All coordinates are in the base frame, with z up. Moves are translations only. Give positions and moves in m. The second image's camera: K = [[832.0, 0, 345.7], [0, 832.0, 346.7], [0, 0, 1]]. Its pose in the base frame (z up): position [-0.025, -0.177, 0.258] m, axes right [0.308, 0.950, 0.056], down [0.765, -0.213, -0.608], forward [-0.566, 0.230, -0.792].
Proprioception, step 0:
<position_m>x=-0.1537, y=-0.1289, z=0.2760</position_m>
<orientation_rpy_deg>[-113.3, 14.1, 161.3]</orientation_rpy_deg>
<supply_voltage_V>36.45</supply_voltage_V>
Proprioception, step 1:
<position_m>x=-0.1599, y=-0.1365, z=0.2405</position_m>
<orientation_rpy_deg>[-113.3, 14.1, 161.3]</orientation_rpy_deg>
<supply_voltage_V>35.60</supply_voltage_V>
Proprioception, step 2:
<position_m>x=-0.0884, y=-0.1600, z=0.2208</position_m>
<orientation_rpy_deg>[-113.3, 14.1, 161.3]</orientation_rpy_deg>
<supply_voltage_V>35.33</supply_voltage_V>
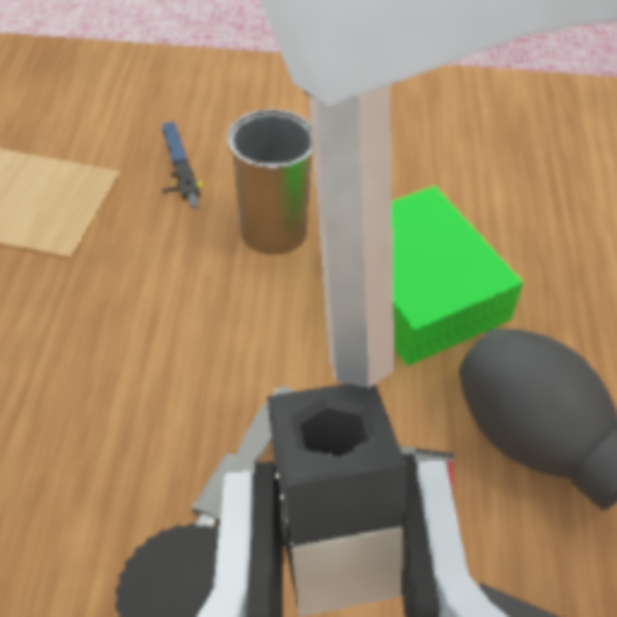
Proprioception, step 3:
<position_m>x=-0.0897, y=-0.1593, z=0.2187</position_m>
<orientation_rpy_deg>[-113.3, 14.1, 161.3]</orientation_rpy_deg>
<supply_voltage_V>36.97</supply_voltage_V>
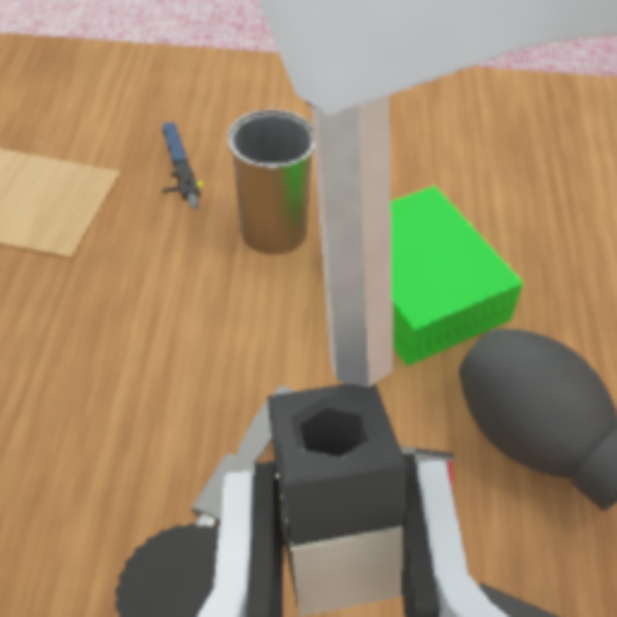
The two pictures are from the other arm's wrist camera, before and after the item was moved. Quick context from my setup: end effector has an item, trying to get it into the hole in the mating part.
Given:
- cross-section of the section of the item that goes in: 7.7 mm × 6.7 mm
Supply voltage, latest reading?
36.97 V

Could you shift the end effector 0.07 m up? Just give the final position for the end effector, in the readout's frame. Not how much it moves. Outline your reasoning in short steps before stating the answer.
Now at x=-0.0897, y=-0.1593, z=0.2187
Move by x=0.0000, y=0.0000, z=0.0700
x: -0.0897 + 0.0000 = -0.0897
y: -0.1593 + 0.0000 = -0.1593
z: 0.2187 + 0.0700 = 0.2887
=> x=-0.0897, y=-0.1593, z=0.2887

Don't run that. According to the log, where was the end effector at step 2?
x=-0.0884, y=-0.1600, z=0.2208
